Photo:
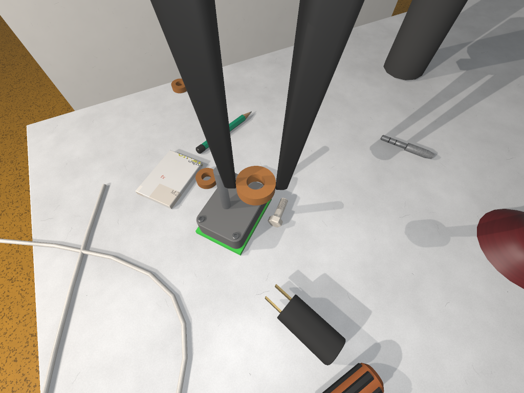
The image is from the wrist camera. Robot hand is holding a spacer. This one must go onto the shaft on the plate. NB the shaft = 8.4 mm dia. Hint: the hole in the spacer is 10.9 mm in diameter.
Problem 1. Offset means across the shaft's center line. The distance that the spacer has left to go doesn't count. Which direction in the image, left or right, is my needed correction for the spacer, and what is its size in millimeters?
Left, 23.1 mm
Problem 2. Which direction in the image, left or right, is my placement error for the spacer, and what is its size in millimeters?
Right, 23.1 mm
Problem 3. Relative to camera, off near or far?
Near
